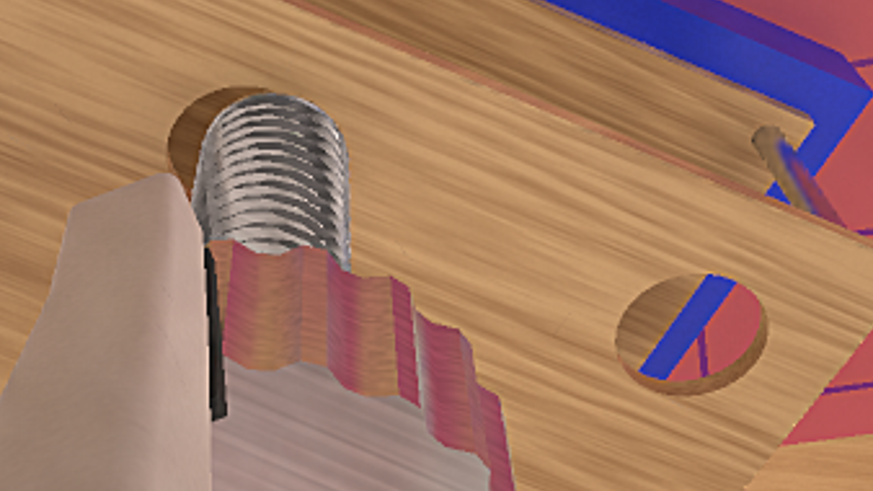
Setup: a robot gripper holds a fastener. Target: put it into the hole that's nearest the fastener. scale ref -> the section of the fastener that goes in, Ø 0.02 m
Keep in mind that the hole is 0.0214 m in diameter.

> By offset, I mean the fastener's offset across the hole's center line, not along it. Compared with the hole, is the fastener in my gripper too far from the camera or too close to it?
It's too close to the camera.

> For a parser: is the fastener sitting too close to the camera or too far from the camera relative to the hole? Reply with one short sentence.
It is too close to the camera.

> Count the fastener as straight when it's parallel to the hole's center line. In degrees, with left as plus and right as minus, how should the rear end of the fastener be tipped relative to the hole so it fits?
-3°

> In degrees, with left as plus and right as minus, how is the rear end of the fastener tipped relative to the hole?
+3°

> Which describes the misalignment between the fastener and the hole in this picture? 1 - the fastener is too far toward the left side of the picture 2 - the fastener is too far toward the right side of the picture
2

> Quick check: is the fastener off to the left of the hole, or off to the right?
It's off to the right.

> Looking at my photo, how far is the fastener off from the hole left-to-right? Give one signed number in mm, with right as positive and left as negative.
+4.1 mm
